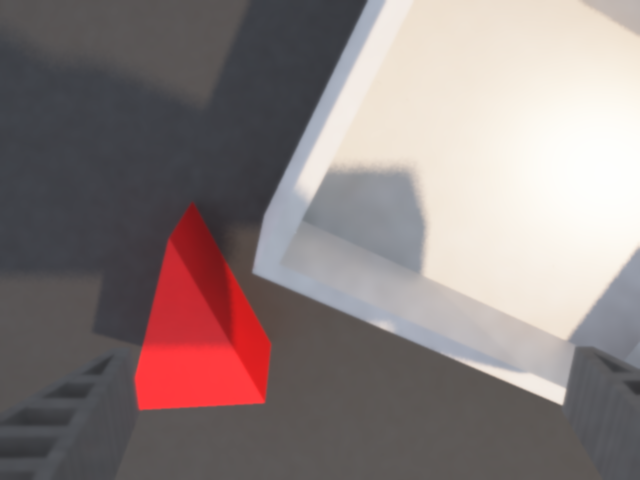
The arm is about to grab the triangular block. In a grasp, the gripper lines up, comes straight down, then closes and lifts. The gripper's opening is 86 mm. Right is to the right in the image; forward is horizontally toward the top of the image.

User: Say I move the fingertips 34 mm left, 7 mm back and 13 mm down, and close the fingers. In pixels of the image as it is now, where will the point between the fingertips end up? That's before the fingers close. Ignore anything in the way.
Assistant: (196, 373)

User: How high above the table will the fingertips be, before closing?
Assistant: 31 mm

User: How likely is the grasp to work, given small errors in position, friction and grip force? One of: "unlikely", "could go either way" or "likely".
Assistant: unlikely

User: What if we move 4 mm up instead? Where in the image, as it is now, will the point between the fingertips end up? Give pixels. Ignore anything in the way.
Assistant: (356, 394)

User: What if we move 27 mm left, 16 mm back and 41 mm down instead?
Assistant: (243, 340)
